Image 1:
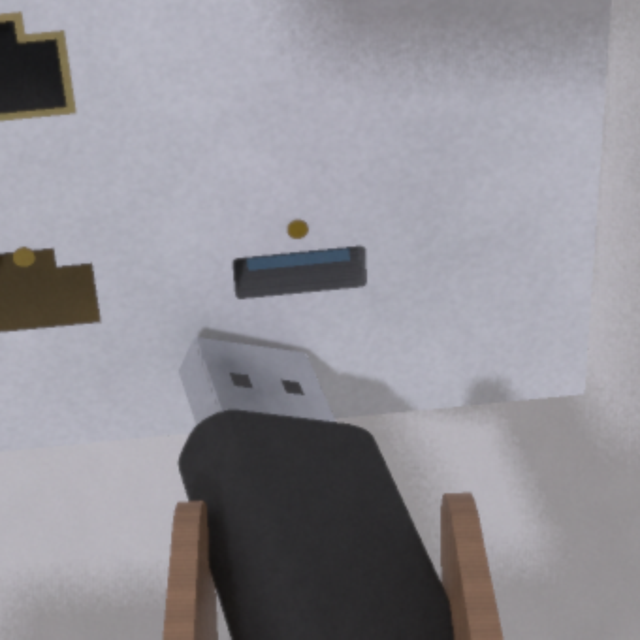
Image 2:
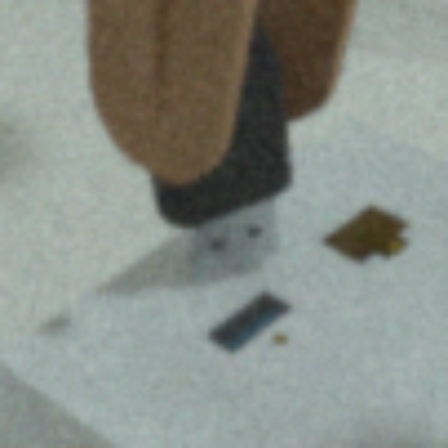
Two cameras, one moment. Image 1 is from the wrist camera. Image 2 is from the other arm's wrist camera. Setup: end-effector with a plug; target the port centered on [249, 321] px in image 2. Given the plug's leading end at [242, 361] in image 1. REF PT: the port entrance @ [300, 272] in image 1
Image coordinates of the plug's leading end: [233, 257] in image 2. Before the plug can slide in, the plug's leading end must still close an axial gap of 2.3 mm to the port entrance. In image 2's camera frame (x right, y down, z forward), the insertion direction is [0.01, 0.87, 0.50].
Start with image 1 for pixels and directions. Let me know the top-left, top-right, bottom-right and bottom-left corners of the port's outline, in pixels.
[231, 258], [365, 245], [367, 286], [235, 299]

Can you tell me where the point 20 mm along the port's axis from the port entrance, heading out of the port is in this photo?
[328, 426]

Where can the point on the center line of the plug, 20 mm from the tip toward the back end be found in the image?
[302, 518]

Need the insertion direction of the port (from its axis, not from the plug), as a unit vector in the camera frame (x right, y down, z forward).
[-0.05, -0.53, 0.85]

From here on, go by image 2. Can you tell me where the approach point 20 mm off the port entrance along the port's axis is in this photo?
[254, 197]

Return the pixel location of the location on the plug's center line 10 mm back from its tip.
[225, 204]

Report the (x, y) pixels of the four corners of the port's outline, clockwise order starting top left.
[203, 336], [265, 289], [294, 307], [232, 354]

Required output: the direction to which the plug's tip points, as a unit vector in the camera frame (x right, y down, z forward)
[0.13, 0.79, 0.59]

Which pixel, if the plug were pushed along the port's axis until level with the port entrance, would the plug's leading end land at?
[232, 271]

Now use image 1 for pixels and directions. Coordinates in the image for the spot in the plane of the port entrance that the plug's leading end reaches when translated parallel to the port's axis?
[240, 344]

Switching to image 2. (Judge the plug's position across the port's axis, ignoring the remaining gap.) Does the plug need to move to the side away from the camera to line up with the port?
No

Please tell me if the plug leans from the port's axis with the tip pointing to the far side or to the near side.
Far side

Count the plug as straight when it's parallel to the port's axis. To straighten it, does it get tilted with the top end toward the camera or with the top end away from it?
Top away

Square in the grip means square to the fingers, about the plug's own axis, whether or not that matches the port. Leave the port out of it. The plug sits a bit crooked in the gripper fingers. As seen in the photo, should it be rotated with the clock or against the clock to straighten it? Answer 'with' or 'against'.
against

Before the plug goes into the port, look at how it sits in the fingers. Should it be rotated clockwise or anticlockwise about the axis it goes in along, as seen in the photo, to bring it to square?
It should be rotated anticlockwise.

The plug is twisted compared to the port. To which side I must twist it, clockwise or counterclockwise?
Counterclockwise

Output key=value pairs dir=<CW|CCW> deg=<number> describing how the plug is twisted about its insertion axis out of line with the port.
dir=CW deg=26

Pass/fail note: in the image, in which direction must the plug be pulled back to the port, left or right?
Right

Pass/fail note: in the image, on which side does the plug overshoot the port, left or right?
Left

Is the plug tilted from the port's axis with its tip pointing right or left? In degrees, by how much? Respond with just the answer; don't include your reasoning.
7° right

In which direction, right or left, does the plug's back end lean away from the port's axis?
Left

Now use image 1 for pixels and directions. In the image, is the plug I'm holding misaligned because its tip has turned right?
No

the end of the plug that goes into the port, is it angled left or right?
left

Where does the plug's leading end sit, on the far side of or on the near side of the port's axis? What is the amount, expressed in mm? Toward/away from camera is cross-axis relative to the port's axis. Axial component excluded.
7.8 mm to the far side
